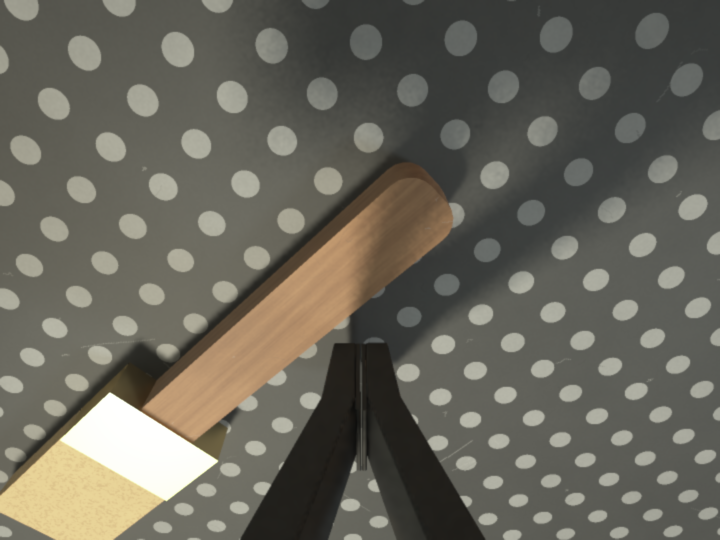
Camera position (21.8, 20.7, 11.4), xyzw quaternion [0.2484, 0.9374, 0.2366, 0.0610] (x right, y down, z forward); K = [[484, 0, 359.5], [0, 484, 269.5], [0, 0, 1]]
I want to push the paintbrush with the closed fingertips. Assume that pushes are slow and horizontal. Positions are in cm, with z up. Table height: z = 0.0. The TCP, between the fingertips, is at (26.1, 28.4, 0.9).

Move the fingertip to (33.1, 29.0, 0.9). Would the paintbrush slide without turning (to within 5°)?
No

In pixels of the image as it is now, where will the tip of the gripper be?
(175, 469)

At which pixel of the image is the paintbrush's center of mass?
(177, 408)

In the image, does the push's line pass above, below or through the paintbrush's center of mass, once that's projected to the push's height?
Below it
